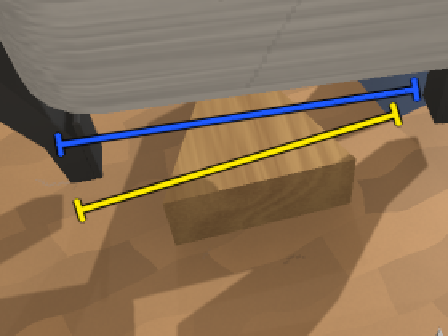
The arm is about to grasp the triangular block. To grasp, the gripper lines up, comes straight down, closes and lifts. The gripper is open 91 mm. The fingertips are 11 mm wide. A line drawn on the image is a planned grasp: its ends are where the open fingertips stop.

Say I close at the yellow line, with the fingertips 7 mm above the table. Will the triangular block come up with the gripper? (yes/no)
yes
